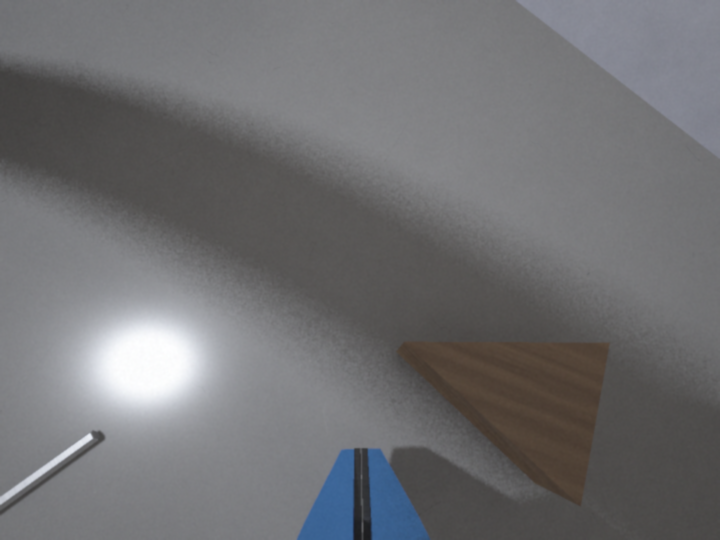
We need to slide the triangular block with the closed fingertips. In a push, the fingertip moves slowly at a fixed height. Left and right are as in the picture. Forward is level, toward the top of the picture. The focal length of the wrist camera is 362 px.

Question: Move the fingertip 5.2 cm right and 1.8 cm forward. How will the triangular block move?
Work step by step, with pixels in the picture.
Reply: The push goes from (361, 459) to (502, 404).
In the picture, it goes mostly right.
The center of mass is at (511, 392). Projected to the push's height, it's at (524, 392).
The push's line passes through the center of mass.
Pushing right, through the center of mass, slides it with almost no turn.
Answer: It slides along with almost no turn.

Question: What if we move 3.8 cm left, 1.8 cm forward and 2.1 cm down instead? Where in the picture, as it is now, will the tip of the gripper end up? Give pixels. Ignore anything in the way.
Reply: (269, 403)

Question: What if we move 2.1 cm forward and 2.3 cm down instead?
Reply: (360, 394)

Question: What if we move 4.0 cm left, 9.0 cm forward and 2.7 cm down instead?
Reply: (280, 250)

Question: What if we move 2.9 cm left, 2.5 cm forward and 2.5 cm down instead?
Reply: (295, 386)
